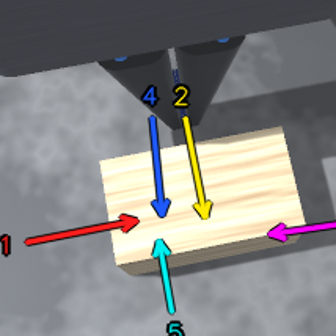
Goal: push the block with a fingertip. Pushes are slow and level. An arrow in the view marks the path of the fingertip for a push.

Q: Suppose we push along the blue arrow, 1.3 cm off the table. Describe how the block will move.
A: It slides, and turns counterclockwise by about 30° (seen from above).
